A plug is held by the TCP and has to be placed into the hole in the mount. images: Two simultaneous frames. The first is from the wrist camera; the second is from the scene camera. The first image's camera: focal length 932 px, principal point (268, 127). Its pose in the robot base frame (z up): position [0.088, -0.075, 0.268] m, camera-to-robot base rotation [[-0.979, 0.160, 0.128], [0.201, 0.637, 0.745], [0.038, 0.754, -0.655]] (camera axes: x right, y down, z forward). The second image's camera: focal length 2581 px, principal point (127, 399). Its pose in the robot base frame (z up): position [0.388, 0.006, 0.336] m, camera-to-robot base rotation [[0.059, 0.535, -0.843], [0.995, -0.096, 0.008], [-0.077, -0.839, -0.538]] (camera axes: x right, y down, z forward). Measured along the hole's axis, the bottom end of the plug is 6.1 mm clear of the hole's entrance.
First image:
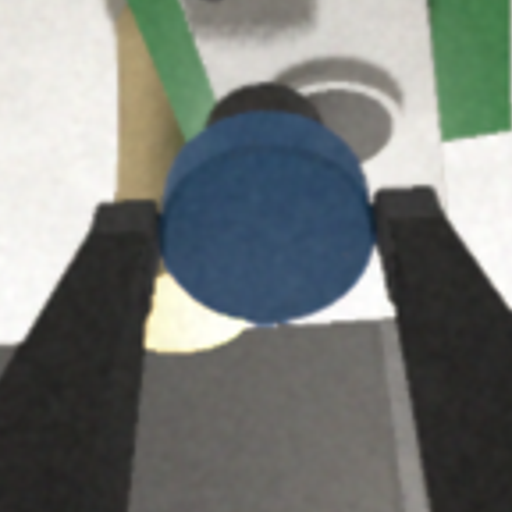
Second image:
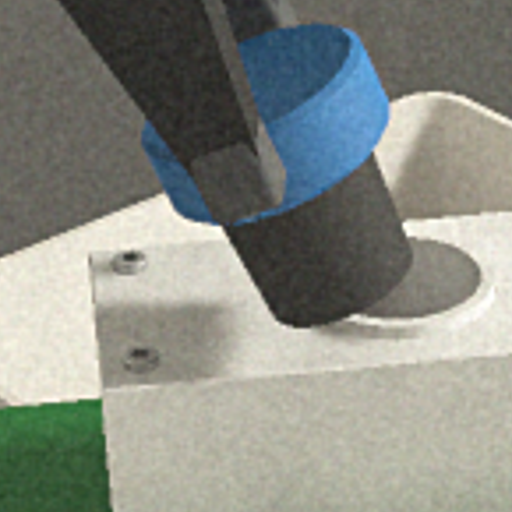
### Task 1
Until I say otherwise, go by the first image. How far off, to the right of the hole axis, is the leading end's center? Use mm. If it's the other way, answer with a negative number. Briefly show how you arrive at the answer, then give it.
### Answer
Leading end at (264, 136), hole at (331, 132)
Gap along the axis ≈ 6.1 mm
Pushed straight in, it lands at (262, 108)
Its miss has a component of 66.1 px to the left
Scale that way ≈ 5.99 px/mm
Offset = 66.1 / 5.99 = 11.0 mm
=> -11.0
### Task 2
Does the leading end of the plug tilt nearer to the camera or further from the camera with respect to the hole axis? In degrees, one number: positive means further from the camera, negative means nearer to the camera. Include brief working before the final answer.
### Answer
If it were straight, the plug would be seen about 50° from end-on
It's seen about 29° from end-on
Its back end leans 50 - 29 = 21° nearer to the camera, so its leading end points further from the camera
=> +21
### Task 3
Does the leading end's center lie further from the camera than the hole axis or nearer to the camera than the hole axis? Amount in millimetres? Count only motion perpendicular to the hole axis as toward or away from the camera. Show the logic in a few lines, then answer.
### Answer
The first image: leading end at (264, 136), hole at (331, 132)
The second image: leading end at (341, 281), hole at (399, 277)
Let g be the gap along the axis, d the offset away from the first image's camera, and s the offset to the right in the first image
s ≈ -11.0 mm
In the first image it looks -0.4 mm out along the axis: 0.76 g + 0.65 d + 0.03 s = -0.4
In the second image it looks -7.3 mm across the axis (right is positive): 1.0 d - 0.01 s = -7.3
Solving: g = 6.2 mm, d = -7.4 mm
=> Nearer, 7.4 mm
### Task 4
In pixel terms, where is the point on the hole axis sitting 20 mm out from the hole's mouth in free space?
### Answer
(341, 229)
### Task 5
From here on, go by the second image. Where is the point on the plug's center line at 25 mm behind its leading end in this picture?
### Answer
(261, 115)
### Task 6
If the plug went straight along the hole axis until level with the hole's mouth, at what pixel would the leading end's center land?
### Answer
(342, 322)
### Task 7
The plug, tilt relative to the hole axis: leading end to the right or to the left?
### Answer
Right
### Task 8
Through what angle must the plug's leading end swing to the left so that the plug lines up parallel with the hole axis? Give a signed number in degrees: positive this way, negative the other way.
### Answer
+21
